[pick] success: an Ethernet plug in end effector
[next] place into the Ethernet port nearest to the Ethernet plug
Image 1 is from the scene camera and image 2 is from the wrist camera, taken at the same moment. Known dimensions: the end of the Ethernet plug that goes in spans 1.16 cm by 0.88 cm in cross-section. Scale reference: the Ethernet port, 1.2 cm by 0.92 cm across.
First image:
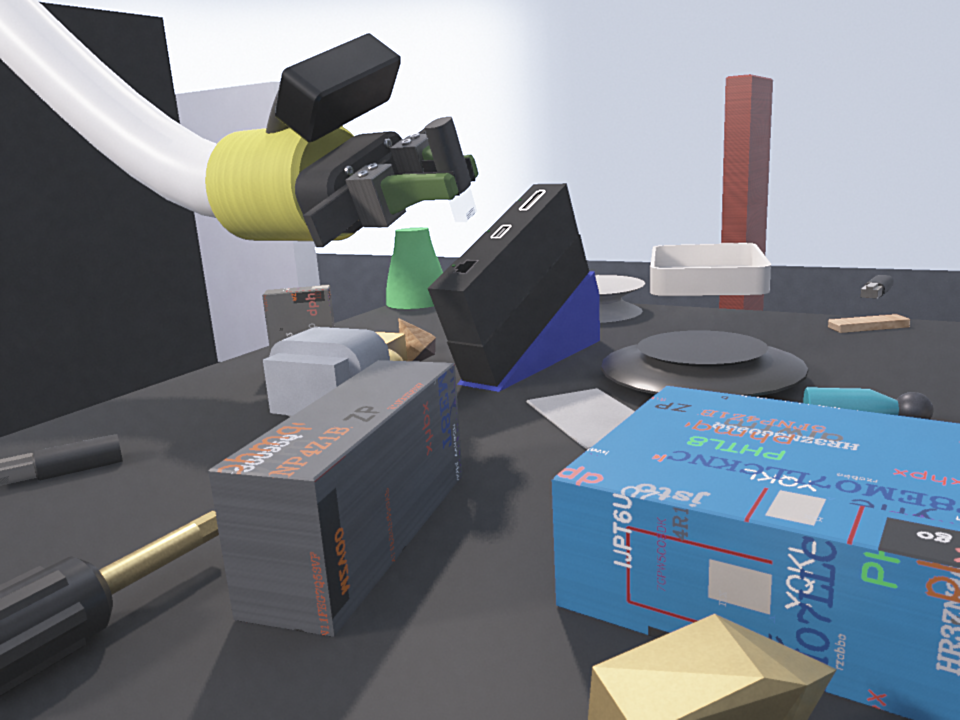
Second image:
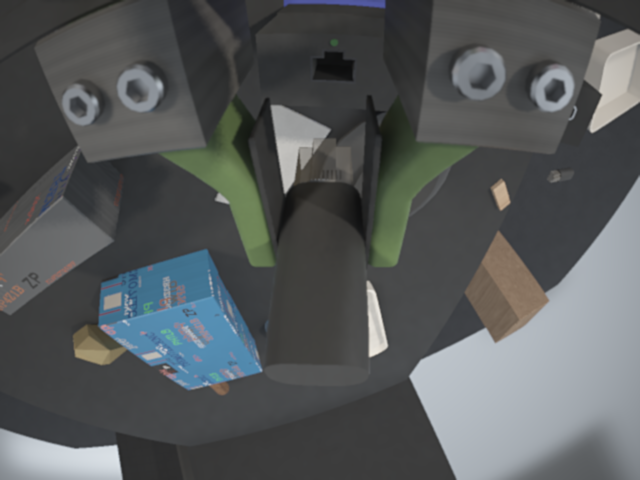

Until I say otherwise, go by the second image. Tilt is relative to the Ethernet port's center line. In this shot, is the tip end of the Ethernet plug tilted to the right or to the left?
It's tilted to the left.

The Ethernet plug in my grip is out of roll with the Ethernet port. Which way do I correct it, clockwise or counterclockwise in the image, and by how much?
Clockwise, by 3°.

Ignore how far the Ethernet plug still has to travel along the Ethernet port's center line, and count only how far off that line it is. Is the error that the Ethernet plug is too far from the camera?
Yes
